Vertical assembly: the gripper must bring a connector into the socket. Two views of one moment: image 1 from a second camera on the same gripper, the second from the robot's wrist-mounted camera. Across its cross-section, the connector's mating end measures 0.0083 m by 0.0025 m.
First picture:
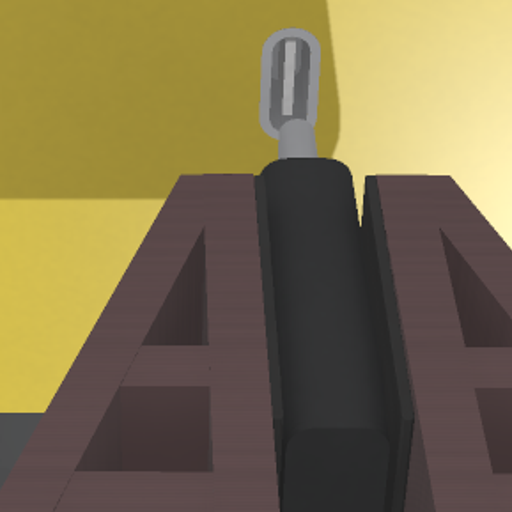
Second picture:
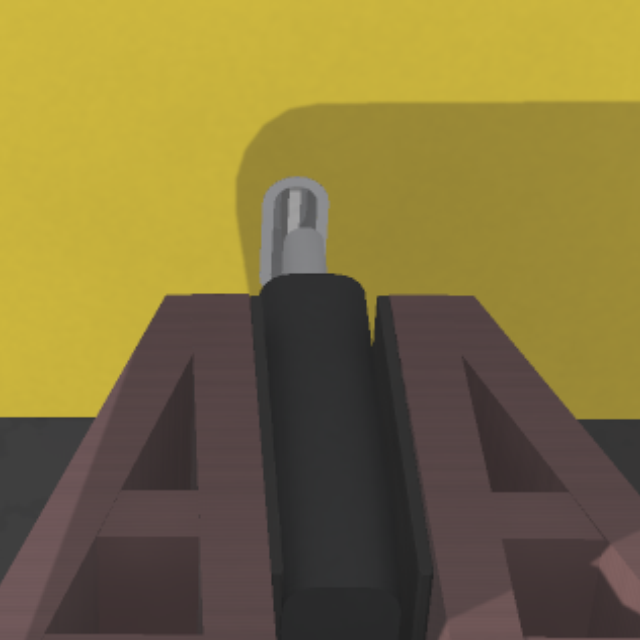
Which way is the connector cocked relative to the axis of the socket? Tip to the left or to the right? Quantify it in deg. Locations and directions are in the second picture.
0°
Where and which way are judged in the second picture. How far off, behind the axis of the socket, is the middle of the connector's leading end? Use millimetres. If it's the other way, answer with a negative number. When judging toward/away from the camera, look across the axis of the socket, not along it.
-2.1
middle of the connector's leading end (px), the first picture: (294, 164)
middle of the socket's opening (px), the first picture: (289, 85)
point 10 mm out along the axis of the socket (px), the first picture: (298, 166)
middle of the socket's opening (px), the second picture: (293, 239)
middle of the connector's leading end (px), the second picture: (301, 278)
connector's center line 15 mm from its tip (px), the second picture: (316, 439)
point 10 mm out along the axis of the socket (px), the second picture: (303, 335)
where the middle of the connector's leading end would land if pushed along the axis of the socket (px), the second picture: (294, 213)
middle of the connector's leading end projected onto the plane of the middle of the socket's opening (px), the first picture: (288, 108)
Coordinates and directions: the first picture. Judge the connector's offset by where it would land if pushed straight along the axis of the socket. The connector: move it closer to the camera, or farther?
Closer
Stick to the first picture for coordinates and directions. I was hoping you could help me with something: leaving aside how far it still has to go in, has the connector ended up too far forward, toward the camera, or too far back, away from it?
back
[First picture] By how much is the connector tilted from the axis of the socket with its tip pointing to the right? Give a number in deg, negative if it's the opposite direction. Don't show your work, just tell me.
0
